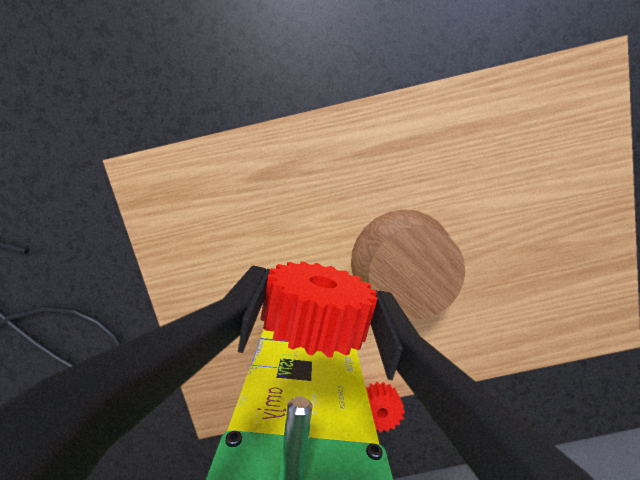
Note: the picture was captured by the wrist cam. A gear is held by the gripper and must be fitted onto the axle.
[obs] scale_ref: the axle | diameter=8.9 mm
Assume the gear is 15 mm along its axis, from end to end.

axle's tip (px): (300, 402)
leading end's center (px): (313, 323)
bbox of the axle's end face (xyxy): [291, 396, 308, 408]
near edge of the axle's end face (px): (299, 408)
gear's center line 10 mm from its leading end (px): (319, 296)
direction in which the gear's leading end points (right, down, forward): [-0.21, 0.95, 0.24]
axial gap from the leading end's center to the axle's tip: 27.6 mm
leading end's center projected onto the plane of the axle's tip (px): (305, 395)
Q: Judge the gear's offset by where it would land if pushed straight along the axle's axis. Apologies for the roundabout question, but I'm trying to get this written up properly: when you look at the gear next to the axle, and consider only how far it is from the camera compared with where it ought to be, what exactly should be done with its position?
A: Move it closer to the camera
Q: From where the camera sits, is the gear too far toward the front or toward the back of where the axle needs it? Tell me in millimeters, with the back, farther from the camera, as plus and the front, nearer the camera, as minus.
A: +3.8 mm
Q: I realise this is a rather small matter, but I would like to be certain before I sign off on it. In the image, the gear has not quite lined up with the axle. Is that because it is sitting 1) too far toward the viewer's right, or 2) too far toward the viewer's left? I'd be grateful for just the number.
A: 1
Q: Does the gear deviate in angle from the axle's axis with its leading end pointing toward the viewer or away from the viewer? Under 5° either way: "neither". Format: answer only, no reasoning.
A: neither
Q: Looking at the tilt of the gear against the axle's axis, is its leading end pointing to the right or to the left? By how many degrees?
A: 5° left
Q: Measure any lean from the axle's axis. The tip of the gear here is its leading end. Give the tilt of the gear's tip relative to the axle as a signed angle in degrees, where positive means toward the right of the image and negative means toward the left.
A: -5°
